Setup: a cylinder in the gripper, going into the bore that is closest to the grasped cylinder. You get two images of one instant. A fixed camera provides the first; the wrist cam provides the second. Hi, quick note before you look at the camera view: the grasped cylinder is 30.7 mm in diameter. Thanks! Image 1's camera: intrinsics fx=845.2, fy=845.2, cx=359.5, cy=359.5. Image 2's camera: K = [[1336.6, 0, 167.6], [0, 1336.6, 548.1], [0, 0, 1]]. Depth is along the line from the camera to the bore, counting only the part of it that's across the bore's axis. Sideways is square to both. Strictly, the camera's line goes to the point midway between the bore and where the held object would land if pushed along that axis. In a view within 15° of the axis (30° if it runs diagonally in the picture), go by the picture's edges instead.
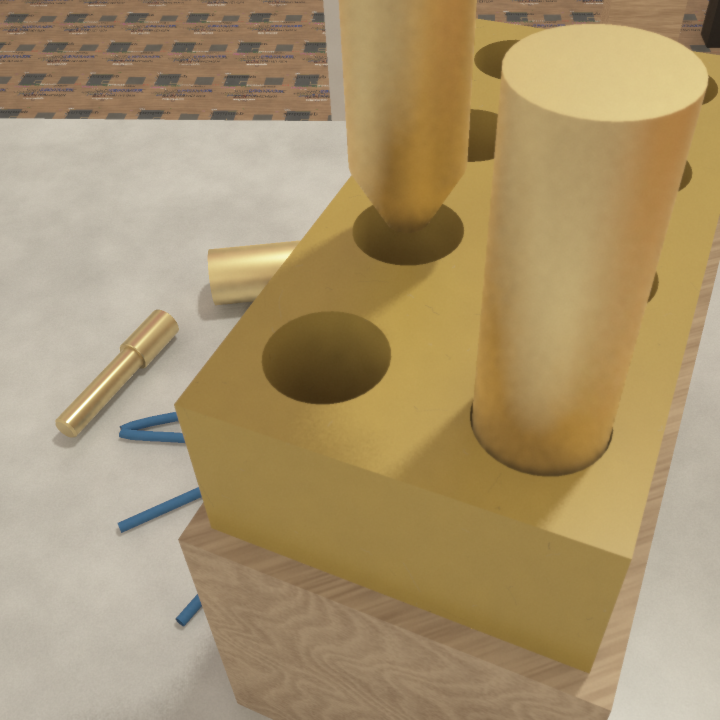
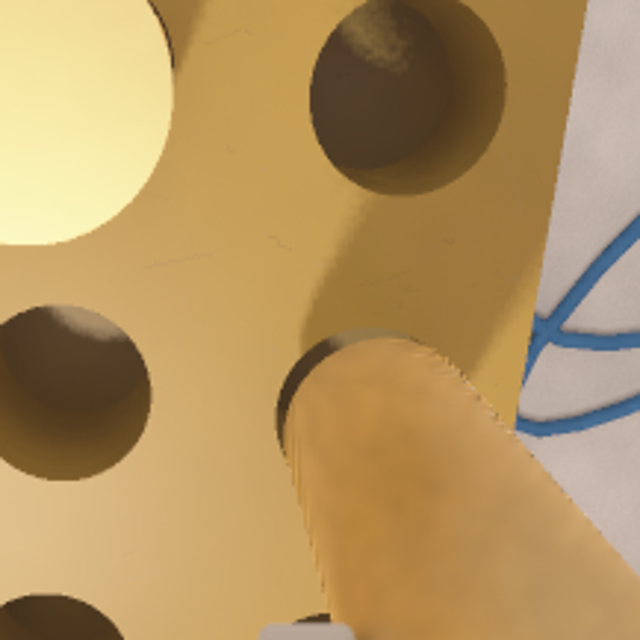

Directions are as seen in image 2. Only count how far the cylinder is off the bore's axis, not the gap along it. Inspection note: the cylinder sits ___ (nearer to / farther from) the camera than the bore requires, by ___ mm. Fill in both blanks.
Nearer to, 4.0 mm
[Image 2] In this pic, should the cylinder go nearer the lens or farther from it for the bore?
Farther
